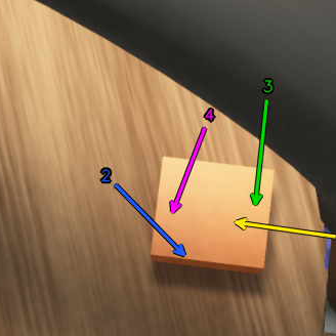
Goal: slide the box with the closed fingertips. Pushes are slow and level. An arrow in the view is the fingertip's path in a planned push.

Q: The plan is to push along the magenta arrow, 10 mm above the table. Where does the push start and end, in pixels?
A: From [204, 128] to [172, 211]

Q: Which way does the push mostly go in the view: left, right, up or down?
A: down

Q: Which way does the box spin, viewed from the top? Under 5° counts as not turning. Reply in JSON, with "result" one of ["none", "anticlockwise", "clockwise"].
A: {"result": "anticlockwise"}
